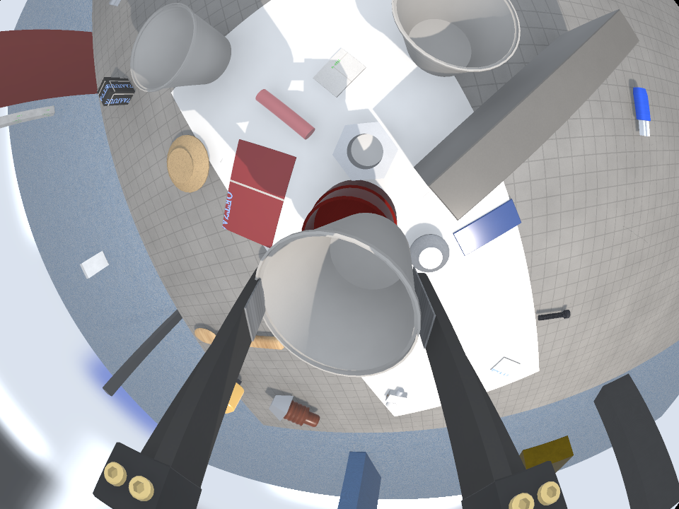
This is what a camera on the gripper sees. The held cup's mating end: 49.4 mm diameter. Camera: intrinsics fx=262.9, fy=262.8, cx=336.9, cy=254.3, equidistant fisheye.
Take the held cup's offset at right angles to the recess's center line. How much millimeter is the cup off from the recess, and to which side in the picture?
14.4 mm to the right
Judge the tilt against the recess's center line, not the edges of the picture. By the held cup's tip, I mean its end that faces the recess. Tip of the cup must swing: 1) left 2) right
1
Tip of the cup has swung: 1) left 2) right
2
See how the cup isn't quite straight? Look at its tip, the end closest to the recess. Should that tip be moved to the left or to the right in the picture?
Left
